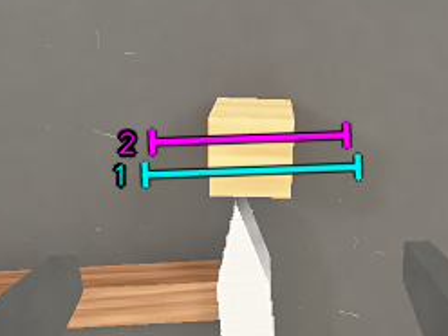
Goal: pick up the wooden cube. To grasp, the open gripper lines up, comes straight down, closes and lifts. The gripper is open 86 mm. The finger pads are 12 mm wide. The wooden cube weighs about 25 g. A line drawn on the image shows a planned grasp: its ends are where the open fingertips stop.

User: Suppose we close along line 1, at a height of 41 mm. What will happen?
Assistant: The fingers miss it, and close on air.
